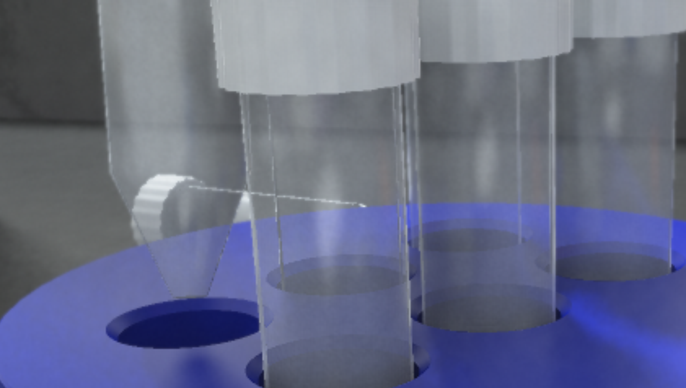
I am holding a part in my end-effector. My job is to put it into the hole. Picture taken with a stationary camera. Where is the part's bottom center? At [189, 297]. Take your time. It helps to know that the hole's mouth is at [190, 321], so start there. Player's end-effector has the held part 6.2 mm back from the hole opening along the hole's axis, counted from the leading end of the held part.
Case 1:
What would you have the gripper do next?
Swing the part's top 2 deg left and 12 deg toward the camera, pivoting on its bottom. Shift the part 4.9 mm away from the camera. Then slide it straight in.
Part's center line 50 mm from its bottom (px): [172, 19]
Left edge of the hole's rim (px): [116, 328]
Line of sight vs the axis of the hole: 73 deg
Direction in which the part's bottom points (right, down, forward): [0.04, 0.99, 0.14]
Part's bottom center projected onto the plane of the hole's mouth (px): [193, 329]
